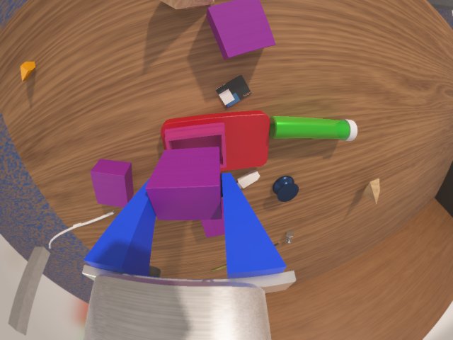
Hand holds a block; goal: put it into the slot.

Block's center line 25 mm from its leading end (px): (189, 180)
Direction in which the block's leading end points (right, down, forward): [-0.04, -0.55, 0.83]
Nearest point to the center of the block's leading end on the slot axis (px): (197, 164)
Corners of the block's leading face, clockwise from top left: (165, 150), (218, 146), (220, 175), (171, 178)
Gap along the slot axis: 21 mm
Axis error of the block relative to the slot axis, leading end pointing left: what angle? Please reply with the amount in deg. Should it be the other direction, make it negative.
-6.6
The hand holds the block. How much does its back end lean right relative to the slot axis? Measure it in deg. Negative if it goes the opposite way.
-6.6
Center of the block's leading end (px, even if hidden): (193, 163)
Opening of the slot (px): (196, 153)
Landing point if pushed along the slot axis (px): (193, 152)
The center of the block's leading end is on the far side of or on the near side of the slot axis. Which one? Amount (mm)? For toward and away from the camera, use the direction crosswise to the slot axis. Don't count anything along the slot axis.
Near side, 1 mm
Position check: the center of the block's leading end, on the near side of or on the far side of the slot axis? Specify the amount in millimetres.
Near side, 1 mm
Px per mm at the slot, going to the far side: 0.9
